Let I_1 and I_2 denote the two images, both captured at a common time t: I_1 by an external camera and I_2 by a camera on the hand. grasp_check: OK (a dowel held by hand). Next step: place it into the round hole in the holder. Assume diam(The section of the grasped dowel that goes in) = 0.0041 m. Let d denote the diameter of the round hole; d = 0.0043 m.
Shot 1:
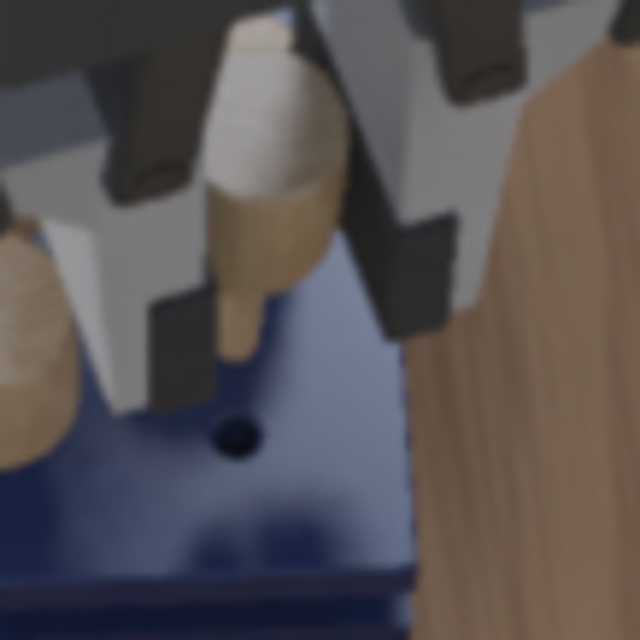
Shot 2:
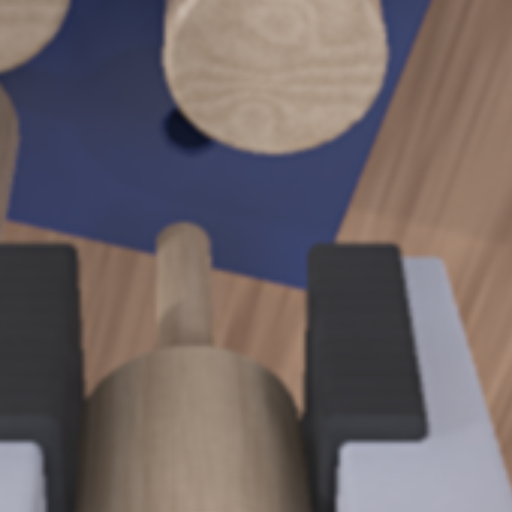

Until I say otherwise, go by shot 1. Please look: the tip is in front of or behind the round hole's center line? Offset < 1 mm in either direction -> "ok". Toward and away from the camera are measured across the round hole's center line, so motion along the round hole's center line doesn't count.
ok
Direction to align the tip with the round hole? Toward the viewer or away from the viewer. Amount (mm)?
0.2 mm toward
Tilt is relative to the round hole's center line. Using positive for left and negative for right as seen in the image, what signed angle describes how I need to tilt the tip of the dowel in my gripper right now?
-2°
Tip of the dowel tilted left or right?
Left
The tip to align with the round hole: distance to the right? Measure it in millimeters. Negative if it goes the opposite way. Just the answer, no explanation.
0.6
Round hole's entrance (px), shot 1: (236, 435)
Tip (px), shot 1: (234, 338)
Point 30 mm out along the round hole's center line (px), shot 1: (244, 271)
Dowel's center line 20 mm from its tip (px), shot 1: (248, 224)
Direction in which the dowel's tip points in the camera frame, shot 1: [-0.04, 0.40, 0.91]
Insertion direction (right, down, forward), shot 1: [-0.01, 0.41, 0.91]
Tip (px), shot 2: (182, 245)
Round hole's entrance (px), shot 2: (190, 129)
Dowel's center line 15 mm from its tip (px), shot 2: (187, 372)
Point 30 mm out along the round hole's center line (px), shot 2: (186, 352)
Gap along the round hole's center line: 17.6 mm
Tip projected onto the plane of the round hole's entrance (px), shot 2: (185, 125)
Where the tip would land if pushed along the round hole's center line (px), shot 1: (230, 433)
